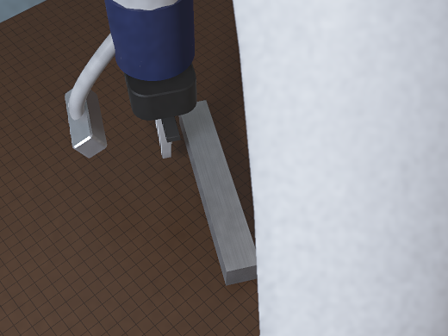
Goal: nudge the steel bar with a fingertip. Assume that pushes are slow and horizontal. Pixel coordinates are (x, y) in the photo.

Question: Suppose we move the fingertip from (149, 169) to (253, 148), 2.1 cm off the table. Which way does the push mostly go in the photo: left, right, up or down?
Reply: right

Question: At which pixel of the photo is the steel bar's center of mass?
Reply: (215, 184)

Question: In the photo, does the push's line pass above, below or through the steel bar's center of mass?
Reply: Above it

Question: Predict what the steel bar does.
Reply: It slides, and turns clockwise by about 35° (seen from above).
